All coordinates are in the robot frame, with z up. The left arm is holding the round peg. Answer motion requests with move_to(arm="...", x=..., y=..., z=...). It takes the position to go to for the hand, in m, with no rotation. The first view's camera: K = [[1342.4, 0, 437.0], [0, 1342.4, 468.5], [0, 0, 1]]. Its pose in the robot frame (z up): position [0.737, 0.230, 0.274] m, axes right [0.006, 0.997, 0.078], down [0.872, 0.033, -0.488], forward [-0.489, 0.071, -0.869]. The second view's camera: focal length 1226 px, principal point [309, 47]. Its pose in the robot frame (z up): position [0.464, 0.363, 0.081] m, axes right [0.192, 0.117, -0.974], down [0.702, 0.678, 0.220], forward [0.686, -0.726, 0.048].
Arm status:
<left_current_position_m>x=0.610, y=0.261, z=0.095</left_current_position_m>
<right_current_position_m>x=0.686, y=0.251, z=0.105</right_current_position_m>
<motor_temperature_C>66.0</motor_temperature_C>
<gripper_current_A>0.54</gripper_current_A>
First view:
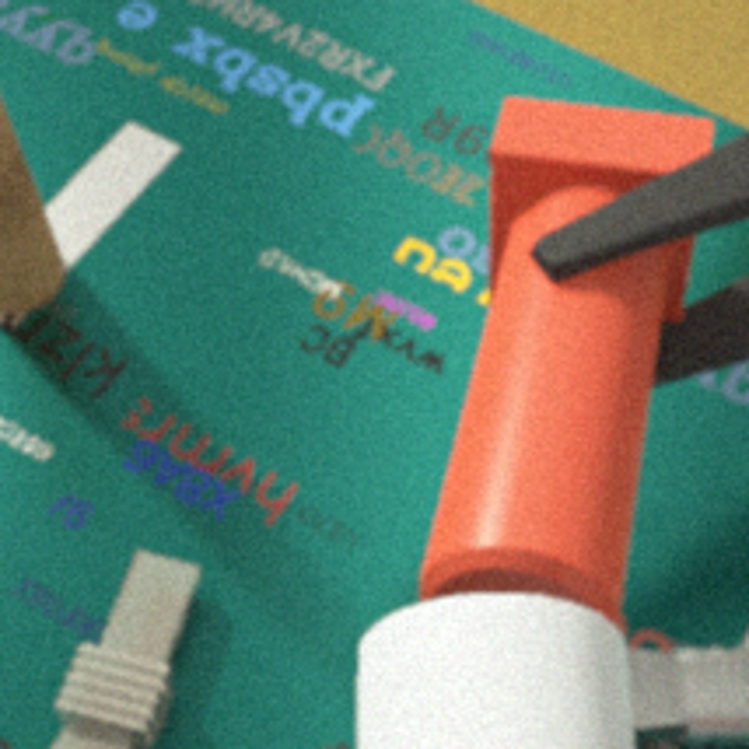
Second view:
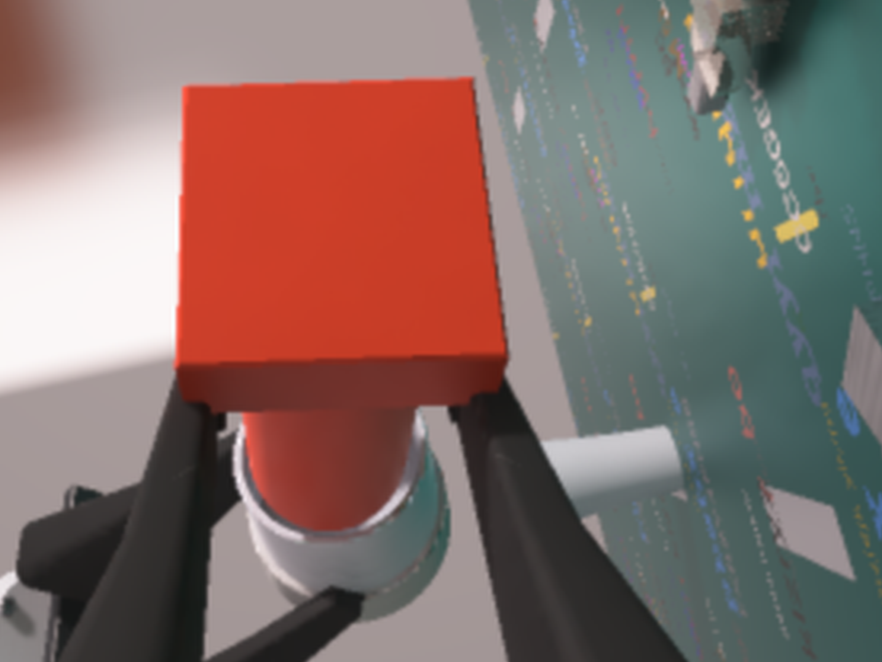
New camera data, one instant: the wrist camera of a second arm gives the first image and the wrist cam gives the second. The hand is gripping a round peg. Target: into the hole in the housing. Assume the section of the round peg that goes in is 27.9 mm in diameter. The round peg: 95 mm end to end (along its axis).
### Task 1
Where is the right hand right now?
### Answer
x=0.686, y=0.251, z=0.105
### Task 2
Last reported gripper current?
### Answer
0.54 A
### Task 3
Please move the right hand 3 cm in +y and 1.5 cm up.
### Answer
move_to(arm="right", x=0.686, y=0.281, z=0.120)
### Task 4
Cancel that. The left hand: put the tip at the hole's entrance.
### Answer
move_to(arm="left", x=0.615, y=0.258, z=0.095)
